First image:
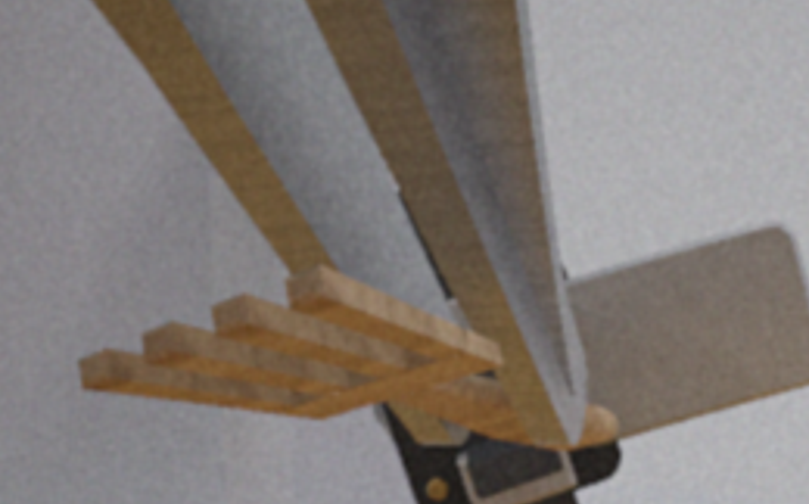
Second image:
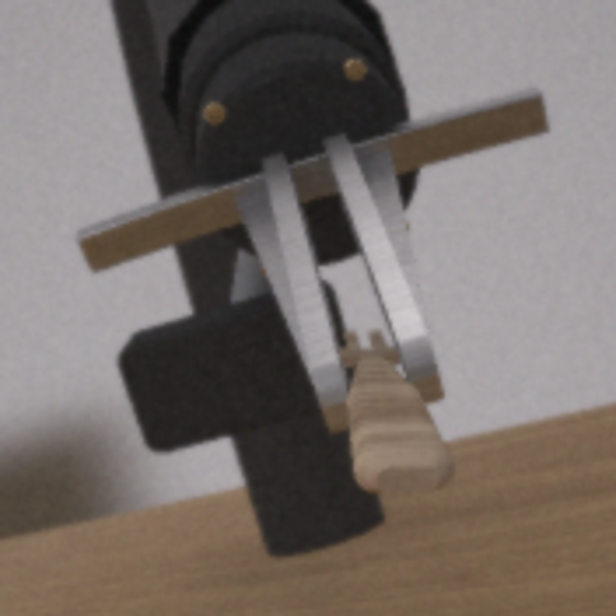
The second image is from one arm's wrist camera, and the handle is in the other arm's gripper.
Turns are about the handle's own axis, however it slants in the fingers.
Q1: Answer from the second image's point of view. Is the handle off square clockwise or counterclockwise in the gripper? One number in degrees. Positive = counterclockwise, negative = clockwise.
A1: -15.0
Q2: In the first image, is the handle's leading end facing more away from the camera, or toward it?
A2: away
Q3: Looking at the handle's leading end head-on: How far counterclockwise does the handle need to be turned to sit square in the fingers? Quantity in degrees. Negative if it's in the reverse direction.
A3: 15.0
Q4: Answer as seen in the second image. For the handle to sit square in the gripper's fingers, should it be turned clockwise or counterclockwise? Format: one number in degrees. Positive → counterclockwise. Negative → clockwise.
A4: 15.0
